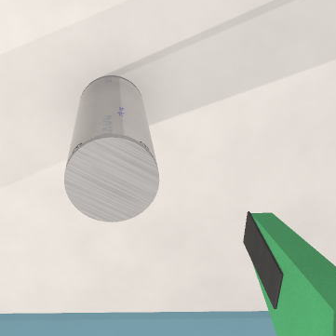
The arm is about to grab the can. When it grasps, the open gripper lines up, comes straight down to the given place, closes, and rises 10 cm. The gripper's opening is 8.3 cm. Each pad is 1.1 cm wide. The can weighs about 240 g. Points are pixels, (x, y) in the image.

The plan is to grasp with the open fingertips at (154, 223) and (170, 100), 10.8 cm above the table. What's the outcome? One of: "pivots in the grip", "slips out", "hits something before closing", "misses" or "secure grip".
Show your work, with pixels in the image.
Way in: clear.
The fingers overlap it by 2.6 cm from their tips.
They meet a corner or a slope.
That's too steep for friction to hold.
Answer: slips out
